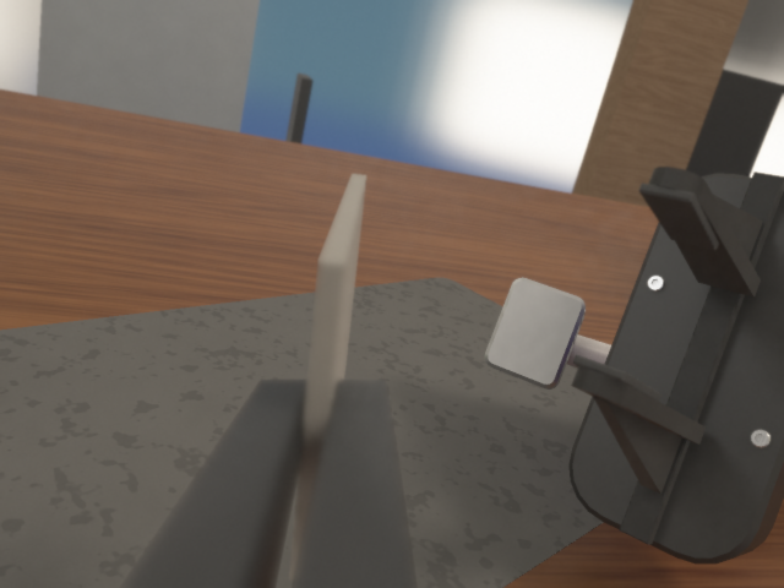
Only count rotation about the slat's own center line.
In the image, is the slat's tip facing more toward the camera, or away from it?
Away

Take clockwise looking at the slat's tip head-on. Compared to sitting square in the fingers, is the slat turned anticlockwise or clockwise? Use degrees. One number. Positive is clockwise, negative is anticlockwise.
-7

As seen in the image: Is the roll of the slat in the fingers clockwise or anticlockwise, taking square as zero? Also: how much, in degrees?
Clockwise, 7°
